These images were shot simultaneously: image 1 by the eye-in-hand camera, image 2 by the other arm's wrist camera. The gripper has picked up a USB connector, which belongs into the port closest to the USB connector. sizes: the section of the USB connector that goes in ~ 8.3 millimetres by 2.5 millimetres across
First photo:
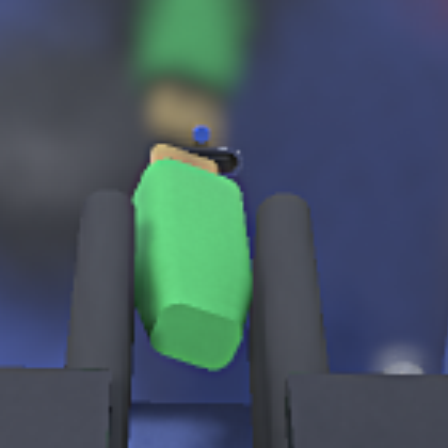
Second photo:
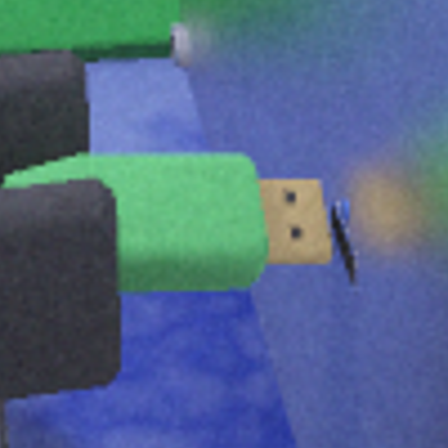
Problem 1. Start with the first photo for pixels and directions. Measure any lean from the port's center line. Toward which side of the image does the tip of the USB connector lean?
Left
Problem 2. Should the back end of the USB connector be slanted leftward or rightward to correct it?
It should be slanted leftward.
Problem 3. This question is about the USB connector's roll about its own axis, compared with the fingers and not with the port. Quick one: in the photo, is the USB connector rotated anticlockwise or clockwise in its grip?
It's rotated clockwise in its grip.
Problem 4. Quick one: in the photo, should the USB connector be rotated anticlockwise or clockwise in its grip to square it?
It should be rotated anticlockwise in its grip.
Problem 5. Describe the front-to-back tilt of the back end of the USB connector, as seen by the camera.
Leaning toward the camera
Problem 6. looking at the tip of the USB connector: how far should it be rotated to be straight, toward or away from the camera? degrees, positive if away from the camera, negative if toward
-10°
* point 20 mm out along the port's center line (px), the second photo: [125, 274]
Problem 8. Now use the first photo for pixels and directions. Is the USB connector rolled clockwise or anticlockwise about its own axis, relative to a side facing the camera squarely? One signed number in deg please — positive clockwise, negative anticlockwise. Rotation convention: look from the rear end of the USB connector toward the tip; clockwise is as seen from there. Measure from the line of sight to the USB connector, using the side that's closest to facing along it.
26
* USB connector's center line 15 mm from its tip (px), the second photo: [163, 223]
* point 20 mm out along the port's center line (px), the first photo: [201, 302]
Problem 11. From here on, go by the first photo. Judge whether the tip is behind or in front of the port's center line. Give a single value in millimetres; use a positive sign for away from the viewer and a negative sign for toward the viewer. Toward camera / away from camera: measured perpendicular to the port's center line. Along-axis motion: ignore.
-1.7
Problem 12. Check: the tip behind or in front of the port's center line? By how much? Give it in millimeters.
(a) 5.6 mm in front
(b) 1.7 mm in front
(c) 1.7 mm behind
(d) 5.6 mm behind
b
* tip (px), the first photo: [184, 160]
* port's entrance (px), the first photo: [200, 162]
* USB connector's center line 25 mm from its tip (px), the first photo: [194, 308]
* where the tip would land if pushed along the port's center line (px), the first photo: [184, 151]
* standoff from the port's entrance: 1.5 mm
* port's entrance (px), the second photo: [344, 245]
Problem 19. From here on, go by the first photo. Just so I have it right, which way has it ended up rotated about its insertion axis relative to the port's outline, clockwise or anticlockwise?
Clockwise
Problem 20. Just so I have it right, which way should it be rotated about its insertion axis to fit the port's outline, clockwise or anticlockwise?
Anticlockwise
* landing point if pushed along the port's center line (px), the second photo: [340, 218]
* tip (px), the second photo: [323, 220]
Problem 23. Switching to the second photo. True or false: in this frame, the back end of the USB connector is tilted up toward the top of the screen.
True
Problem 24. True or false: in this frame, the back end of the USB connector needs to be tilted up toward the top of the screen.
False
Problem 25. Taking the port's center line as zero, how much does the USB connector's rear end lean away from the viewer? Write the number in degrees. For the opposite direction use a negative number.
-9
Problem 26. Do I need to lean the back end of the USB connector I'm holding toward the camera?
No.
